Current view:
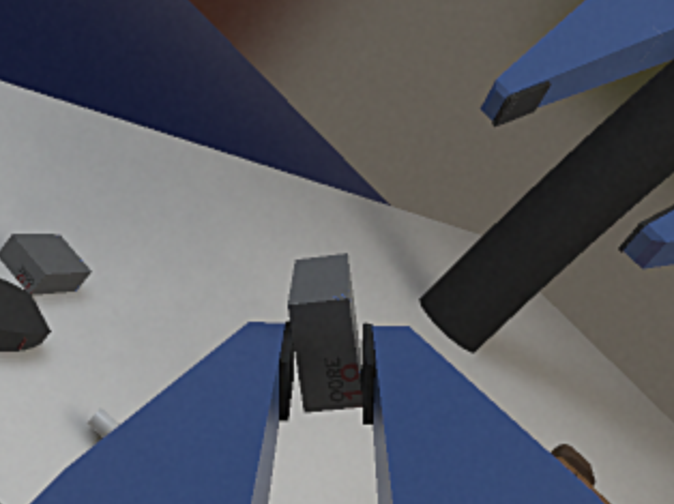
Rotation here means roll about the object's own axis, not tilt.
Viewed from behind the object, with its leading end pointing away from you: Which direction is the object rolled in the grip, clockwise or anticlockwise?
Anticlockwise
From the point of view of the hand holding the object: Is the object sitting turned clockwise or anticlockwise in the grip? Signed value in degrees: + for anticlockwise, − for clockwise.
8.7
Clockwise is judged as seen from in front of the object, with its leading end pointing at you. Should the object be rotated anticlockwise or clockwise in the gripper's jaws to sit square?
Anticlockwise
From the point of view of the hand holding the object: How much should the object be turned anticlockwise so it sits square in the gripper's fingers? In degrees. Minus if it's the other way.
-8.7
